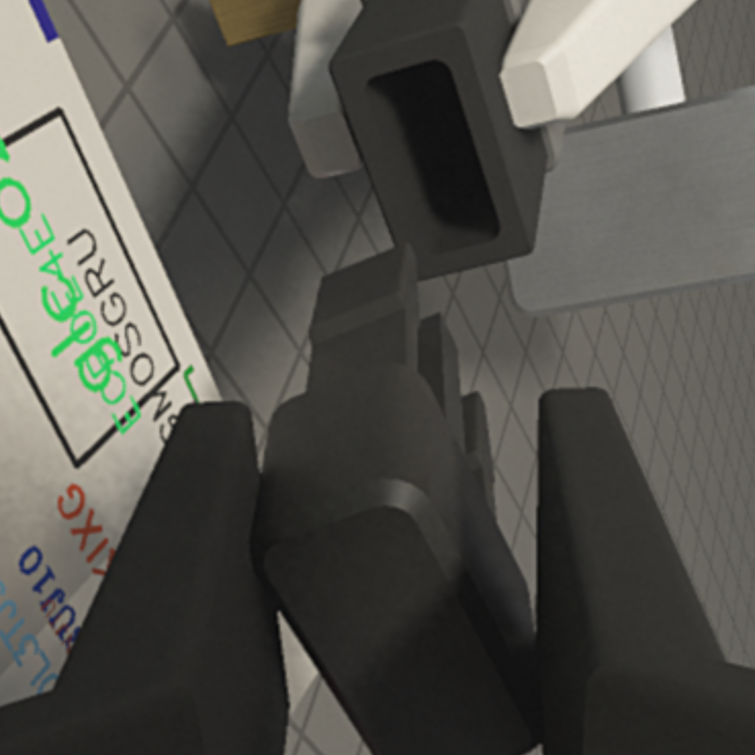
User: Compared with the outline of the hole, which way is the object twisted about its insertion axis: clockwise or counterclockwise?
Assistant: It's twisted counterclockwise.
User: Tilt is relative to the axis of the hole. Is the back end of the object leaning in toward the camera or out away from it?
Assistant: toward
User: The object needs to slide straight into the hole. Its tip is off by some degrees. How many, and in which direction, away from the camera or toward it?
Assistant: 5.4 degrees, away from the camera.
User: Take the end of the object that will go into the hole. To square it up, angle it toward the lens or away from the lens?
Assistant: Toward the lens
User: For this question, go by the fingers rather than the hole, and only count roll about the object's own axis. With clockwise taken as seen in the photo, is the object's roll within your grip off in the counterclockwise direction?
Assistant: Yes
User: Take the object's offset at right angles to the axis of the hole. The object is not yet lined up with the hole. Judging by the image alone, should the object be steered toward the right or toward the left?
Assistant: Toward the left
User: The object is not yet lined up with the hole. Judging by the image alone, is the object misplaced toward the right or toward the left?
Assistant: Toward the right
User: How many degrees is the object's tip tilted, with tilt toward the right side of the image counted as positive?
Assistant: -7.2°
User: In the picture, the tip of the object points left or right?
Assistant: left
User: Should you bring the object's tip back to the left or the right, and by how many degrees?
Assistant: The right, 7.2°
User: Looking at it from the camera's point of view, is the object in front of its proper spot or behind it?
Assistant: behind
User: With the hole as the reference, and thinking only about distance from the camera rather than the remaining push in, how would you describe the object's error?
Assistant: Further from the camera than the target
